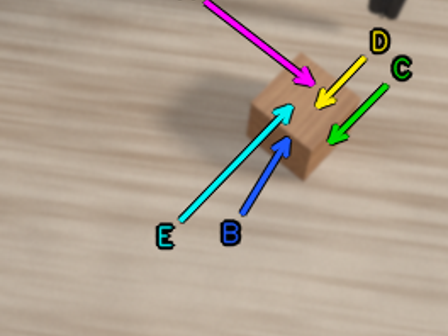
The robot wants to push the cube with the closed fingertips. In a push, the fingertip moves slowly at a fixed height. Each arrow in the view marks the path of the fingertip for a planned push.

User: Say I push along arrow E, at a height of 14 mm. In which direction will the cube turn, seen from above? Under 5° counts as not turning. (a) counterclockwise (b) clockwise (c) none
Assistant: b
